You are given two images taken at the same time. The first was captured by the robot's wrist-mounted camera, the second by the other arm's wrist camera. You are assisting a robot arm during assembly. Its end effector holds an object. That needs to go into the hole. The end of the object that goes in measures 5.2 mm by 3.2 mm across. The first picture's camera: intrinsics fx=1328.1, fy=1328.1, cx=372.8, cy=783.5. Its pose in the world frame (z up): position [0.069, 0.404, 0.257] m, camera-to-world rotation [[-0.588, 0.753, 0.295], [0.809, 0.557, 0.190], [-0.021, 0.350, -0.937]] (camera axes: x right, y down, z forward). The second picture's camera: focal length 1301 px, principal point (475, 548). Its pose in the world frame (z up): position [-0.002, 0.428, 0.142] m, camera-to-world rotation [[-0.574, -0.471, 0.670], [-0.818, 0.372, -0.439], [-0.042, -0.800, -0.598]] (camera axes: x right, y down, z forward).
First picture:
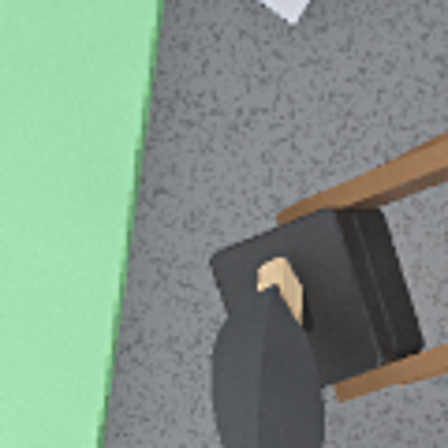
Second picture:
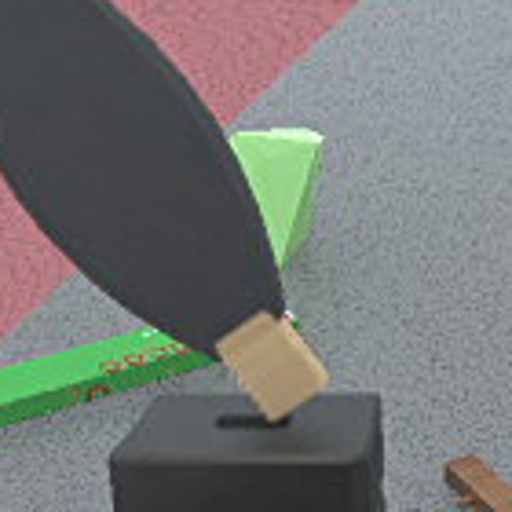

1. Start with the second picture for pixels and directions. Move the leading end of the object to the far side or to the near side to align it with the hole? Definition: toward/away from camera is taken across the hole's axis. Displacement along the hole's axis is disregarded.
far side
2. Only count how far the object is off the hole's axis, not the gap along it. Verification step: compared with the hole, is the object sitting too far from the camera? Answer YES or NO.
NO
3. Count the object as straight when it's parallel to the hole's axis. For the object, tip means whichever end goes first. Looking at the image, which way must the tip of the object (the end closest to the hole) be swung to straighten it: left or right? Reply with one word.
left
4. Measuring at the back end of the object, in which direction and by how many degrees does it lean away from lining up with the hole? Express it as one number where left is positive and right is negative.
+34°
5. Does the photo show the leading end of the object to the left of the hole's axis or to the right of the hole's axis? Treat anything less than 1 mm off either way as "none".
right
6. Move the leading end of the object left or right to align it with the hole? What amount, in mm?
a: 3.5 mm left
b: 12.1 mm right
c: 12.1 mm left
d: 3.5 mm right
a
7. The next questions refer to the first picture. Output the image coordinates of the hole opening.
(294, 310)
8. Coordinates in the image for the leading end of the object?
(282, 278)
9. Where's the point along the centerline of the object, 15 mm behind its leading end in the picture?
(273, 359)
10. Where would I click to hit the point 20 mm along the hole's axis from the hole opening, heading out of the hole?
(233, 322)
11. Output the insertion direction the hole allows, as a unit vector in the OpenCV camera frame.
[0.26, -0.38, 0.89]
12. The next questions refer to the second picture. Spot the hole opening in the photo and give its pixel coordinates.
(253, 421)
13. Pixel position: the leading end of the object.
(299, 399)
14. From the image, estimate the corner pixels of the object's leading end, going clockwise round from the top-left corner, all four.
(274, 411), (329, 374), (326, 386), (269, 424)
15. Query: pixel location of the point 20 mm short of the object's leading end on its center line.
(127, 170)
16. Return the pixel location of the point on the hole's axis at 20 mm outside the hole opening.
(234, 146)
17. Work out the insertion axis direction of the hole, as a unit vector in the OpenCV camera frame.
[0.00, 0.92, 0.39]
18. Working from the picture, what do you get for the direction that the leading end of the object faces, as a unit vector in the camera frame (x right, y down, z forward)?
[0.56, 0.76, 0.34]
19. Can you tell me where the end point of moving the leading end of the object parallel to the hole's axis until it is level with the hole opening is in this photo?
(301, 423)
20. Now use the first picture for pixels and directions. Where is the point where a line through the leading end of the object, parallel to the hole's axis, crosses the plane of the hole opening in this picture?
(287, 277)
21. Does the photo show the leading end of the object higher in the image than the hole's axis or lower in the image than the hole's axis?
higher
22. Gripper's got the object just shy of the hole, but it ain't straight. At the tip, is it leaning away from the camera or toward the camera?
Away
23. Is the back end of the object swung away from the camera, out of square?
No
